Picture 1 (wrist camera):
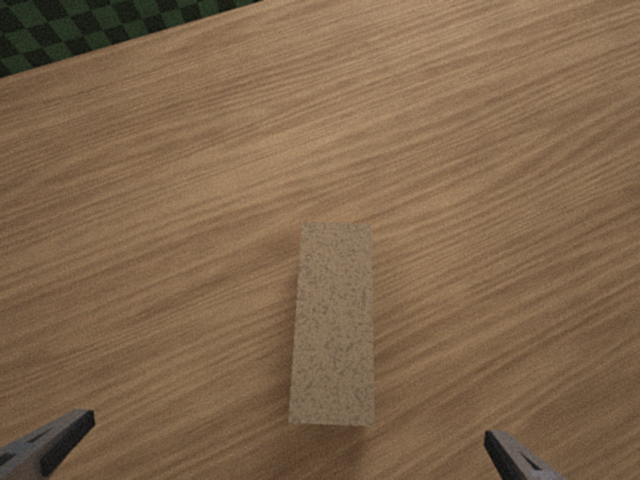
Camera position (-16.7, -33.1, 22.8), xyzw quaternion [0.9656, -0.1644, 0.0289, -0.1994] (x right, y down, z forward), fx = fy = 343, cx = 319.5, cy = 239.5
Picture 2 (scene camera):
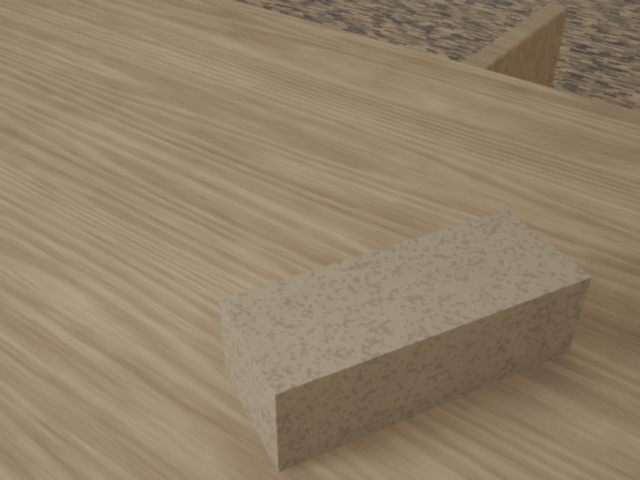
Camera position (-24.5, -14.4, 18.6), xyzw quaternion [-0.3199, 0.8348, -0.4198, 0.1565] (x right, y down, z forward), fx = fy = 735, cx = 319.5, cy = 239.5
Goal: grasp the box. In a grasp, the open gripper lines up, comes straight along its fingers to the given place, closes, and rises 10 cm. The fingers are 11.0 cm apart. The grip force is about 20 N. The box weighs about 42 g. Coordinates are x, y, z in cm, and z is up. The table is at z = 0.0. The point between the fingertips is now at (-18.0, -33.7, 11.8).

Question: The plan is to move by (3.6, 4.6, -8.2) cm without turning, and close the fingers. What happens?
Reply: The fingers miss it, and close on air.

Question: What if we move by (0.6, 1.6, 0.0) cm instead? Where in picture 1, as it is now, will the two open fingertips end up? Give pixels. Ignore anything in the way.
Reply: (112, 354) and (475, 371)
